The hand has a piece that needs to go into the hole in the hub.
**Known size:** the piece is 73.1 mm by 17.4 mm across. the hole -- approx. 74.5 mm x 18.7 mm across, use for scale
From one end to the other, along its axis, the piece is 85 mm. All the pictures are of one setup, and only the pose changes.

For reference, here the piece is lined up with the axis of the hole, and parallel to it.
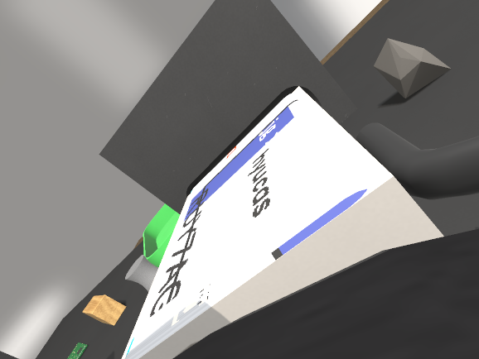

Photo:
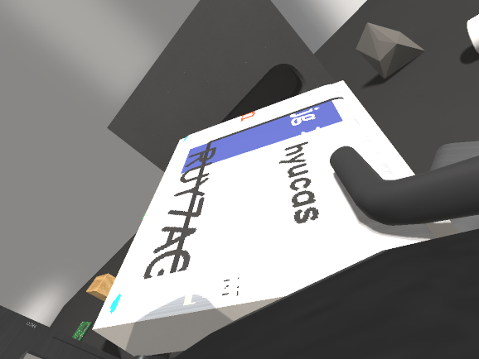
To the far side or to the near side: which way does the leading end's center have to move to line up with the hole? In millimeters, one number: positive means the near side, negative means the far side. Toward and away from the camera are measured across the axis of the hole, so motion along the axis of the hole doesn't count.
-7.5

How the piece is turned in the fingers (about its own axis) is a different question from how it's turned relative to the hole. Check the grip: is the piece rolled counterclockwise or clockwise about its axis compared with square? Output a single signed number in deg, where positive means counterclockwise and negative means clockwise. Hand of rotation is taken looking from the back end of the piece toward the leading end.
-24

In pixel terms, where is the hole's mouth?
(241, 131)

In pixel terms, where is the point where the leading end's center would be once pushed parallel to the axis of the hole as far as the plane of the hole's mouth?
(258, 115)

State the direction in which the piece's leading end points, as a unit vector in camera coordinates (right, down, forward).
[0.04, -0.64, 0.77]

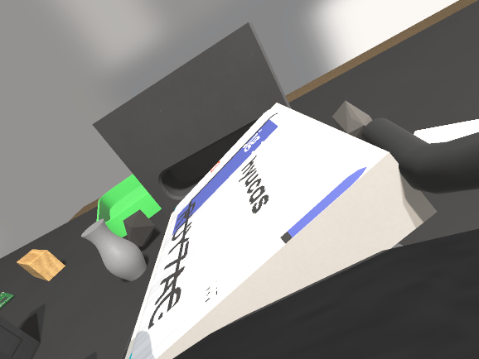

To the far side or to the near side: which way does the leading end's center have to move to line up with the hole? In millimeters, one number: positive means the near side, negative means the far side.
-8.2

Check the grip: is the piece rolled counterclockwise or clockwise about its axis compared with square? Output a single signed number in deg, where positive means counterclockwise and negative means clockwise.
0

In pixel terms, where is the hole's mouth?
(217, 162)

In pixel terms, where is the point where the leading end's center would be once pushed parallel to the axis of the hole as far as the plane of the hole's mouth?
(234, 152)

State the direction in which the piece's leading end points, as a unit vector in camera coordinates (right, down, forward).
[-0.10, -0.40, 0.91]

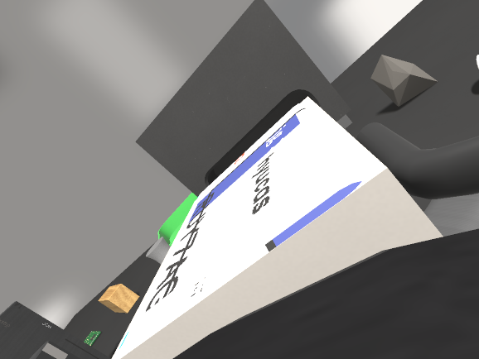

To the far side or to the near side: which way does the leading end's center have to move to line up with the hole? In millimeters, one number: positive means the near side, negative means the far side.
0.5

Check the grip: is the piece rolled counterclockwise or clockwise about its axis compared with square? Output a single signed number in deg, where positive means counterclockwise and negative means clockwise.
-1

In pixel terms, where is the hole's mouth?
(258, 149)

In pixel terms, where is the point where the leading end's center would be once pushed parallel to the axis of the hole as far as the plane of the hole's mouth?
(258, 150)

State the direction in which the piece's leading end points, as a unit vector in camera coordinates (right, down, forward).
[0.08, -0.44, 0.89]

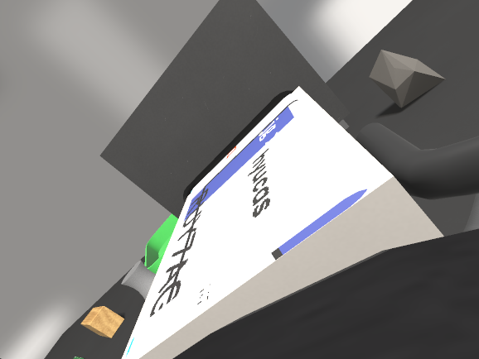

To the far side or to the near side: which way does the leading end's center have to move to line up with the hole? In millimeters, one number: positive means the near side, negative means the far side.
-2.2

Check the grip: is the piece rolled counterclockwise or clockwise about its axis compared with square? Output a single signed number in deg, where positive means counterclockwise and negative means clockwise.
0

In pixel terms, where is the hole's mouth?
(244, 161)

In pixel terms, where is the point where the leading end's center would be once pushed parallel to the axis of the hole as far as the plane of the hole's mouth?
(248, 157)

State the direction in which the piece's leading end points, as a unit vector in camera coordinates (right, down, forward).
[0.02, -0.49, 0.87]

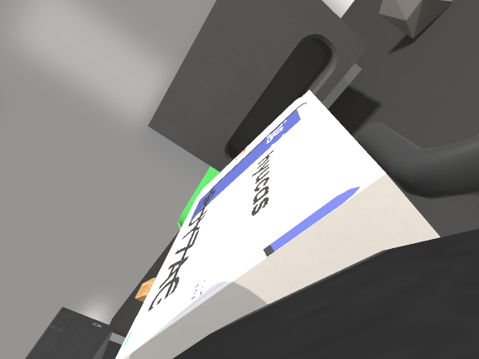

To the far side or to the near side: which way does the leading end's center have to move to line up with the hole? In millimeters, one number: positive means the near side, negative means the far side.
14.2

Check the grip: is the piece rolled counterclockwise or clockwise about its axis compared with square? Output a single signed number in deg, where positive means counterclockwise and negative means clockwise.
0

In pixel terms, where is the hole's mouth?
(276, 109)

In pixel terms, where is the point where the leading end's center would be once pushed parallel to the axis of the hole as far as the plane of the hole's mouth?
(256, 141)

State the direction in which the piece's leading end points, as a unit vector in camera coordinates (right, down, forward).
[0.08, -0.47, 0.88]

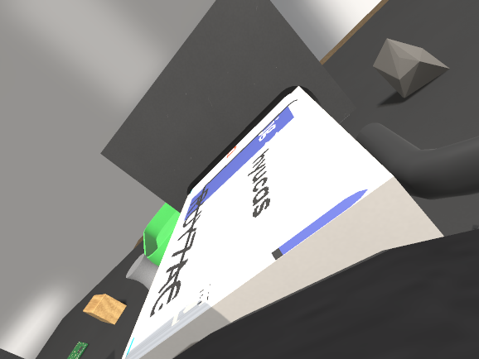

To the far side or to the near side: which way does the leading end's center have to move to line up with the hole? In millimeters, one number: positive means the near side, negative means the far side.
-0.1

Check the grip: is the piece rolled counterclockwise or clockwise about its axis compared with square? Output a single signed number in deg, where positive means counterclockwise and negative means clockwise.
0

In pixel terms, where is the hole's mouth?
(248, 157)

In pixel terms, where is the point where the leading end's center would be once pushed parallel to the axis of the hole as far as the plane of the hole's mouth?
(248, 157)

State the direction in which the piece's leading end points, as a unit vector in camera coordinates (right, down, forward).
[0.02, -0.49, 0.87]

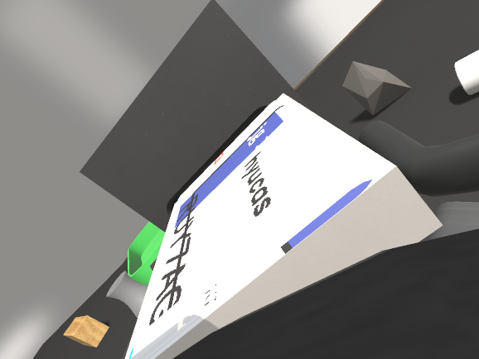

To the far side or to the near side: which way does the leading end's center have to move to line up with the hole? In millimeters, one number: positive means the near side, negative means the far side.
-5.7

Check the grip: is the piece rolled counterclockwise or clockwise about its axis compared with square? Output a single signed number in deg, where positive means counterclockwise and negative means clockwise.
-1

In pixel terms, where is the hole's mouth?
(226, 173)

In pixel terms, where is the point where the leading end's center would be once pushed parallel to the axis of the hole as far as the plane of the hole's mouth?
(235, 162)

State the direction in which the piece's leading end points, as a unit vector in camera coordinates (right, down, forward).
[-0.07, -0.46, 0.89]
